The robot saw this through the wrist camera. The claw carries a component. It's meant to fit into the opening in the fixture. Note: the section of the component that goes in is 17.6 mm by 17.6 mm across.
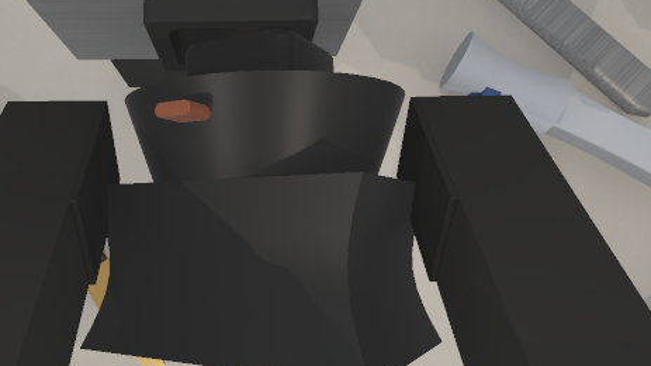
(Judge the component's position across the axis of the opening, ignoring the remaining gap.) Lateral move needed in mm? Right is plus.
-4 mm
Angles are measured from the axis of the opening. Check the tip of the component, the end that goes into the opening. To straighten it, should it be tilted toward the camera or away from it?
Away from it
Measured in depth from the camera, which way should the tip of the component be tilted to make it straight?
Away from the camera
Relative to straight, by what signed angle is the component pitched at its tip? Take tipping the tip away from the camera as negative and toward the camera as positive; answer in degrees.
+2°
